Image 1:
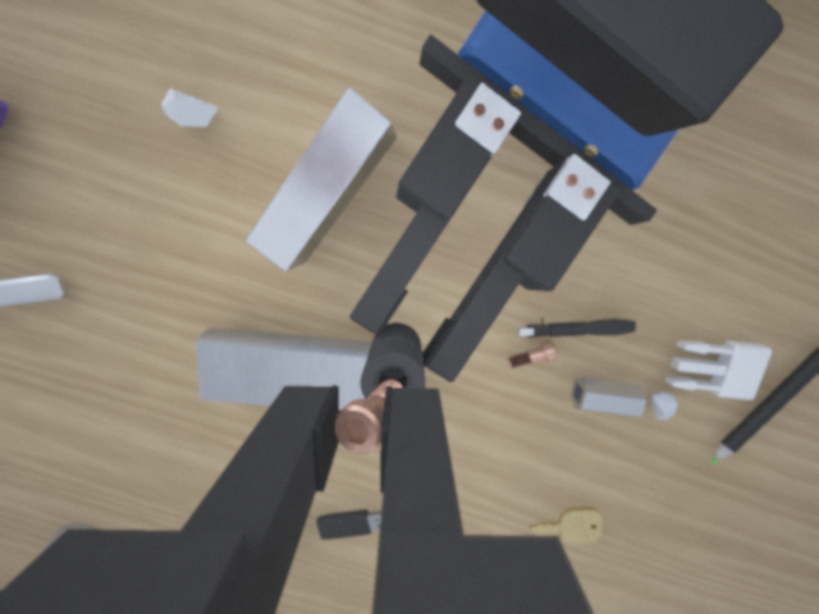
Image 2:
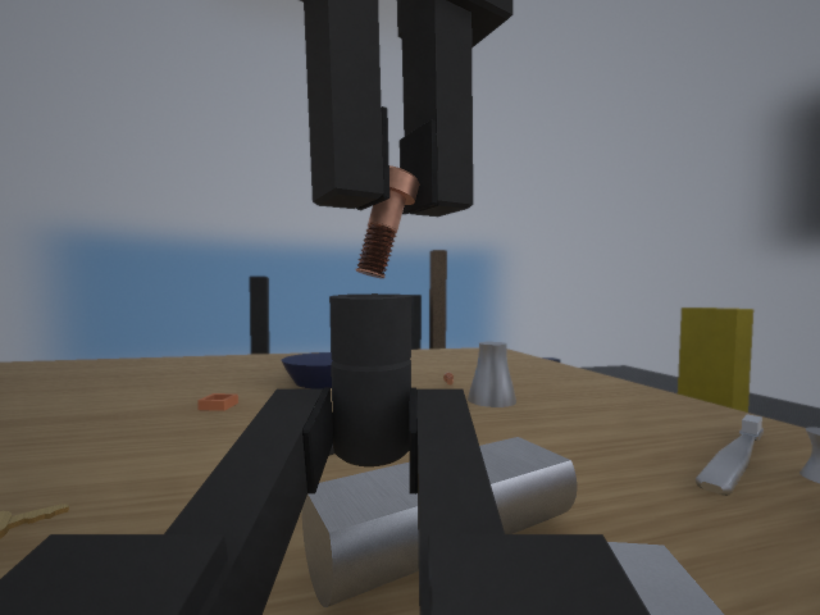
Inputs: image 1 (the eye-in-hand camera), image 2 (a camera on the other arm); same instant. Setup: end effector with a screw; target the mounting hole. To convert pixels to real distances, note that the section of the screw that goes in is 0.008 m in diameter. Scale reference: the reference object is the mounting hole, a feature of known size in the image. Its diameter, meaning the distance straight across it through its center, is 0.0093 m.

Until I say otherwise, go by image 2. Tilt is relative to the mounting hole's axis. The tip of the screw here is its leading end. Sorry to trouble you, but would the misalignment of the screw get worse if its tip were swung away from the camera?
No
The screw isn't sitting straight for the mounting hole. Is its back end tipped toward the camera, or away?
Away
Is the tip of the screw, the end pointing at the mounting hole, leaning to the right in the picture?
No
